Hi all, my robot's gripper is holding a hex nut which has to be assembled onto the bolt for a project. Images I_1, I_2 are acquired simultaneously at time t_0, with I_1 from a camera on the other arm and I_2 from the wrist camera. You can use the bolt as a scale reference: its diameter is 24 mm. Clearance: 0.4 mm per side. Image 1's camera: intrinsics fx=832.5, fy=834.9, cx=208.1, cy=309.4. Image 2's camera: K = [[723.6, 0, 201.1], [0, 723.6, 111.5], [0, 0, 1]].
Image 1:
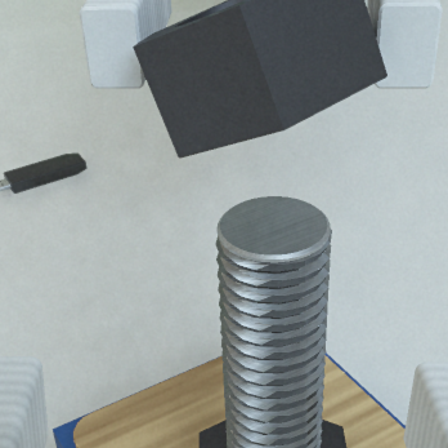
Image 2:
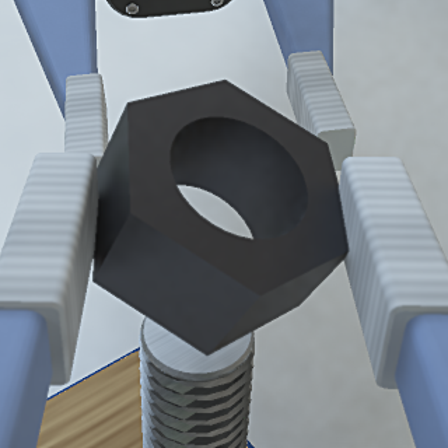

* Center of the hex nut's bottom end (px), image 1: (278,108)
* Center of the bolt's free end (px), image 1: (273,224)
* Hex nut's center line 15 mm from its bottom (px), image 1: (249,29)
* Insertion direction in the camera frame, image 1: [0.05, 0.78, 0.63]
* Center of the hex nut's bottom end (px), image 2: (195,240)
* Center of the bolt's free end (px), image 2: (197,329)
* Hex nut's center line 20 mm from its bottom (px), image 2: (239,175)
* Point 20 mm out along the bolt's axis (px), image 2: (199,254)
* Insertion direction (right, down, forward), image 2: [-0.02, 0.86, 0.51]
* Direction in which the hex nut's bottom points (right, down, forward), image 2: [-0.37, 0.65, 0.66]
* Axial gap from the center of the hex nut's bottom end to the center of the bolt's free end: 24.5 mm
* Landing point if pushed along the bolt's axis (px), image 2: (193,334)
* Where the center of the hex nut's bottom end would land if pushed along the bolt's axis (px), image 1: (278,220)
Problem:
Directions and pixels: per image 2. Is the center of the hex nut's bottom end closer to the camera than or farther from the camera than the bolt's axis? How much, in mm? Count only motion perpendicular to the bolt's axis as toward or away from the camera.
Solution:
Closer, 1.4 mm
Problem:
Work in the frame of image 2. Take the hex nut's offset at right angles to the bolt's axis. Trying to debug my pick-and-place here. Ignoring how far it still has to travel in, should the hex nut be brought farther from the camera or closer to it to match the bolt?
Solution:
Farther
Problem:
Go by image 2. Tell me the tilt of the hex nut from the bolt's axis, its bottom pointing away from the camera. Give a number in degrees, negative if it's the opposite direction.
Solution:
14
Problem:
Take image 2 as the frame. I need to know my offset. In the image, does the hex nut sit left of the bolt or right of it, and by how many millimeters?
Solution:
Left of it, 0.8 mm
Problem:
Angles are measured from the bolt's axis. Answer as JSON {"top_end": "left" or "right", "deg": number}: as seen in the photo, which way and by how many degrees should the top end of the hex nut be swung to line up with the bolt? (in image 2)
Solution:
{"top_end": "left", "deg": 21}
